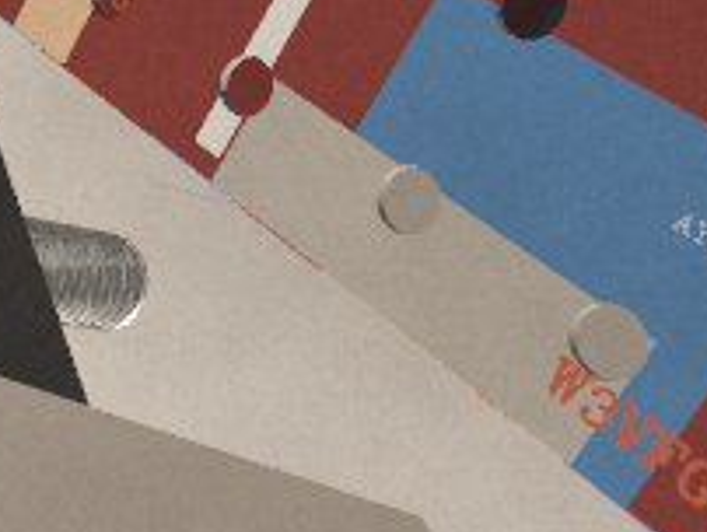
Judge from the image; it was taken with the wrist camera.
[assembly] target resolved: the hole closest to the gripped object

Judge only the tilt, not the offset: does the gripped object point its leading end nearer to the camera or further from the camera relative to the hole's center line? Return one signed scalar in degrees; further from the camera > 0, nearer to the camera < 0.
4
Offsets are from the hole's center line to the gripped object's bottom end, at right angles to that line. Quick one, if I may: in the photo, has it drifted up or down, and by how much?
Up, 2.9 mm
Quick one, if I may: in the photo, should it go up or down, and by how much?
Down, 2.9 mm
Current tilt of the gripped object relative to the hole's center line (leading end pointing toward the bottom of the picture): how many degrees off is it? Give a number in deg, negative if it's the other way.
4
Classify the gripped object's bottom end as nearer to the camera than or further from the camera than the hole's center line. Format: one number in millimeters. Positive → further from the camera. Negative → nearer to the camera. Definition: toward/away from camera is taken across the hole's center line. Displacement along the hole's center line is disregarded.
-0.5
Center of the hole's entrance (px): (608, 342)
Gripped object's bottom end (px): (108, 282)
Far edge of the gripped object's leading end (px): (69, 280)
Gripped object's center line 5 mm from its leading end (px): (71, 275)
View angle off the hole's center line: 25°
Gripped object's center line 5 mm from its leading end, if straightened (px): (67, 279)
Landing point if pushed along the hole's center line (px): (612, 315)
